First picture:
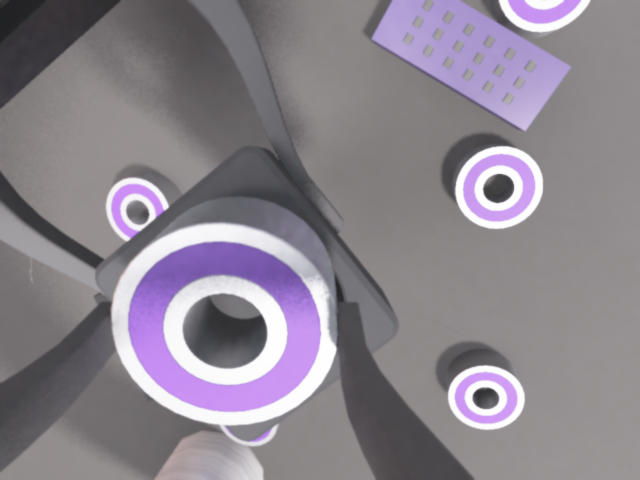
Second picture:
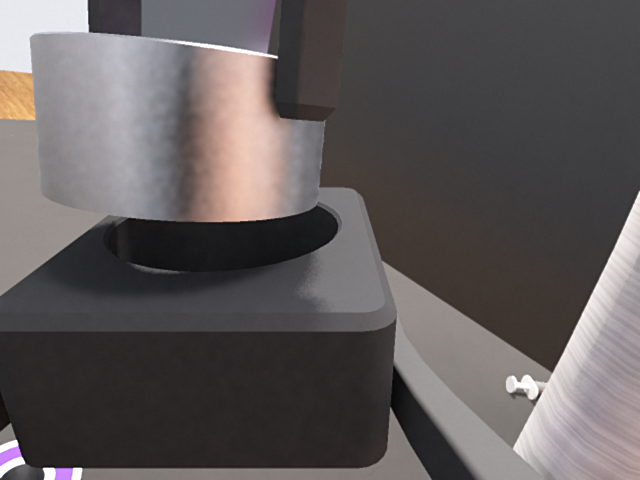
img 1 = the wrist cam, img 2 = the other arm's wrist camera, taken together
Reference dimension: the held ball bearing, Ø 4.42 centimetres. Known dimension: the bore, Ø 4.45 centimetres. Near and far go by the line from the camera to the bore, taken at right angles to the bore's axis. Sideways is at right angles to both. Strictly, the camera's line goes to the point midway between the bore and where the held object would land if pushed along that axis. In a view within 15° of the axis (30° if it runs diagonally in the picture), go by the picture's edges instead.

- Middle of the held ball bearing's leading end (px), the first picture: (242, 287)
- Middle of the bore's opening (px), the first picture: (261, 315)
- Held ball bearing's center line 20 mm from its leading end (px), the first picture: (226, 328)
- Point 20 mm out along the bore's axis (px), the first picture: (250, 345)
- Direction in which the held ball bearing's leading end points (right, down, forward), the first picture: [-0.01, -0.31, 0.95]
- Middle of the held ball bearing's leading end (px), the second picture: (190, 190)
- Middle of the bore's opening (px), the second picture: (227, 222)
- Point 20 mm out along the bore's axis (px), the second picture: (219, 119)
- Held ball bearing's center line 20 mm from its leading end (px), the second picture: (192, 67)
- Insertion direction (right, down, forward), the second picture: [0.00, 0.93, 0.37]
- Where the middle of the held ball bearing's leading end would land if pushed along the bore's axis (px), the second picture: (195, 240)
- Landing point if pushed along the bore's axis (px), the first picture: (248, 277)

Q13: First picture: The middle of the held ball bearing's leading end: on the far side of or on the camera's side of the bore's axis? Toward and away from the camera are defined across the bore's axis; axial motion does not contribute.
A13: Camera's side

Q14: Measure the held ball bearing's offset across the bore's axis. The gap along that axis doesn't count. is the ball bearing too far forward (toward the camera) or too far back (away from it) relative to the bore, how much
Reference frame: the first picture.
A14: too far forward, 8.1 mm

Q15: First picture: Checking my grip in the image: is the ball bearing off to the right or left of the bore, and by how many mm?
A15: Left, 7.1 mm

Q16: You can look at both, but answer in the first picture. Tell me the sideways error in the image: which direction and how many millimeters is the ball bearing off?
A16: Left, 7.1 mm

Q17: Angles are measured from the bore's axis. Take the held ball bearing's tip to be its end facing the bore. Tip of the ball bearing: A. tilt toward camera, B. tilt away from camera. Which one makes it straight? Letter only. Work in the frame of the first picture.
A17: B

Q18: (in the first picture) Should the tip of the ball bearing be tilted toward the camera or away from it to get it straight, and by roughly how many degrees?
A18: Away from the camera, 8°
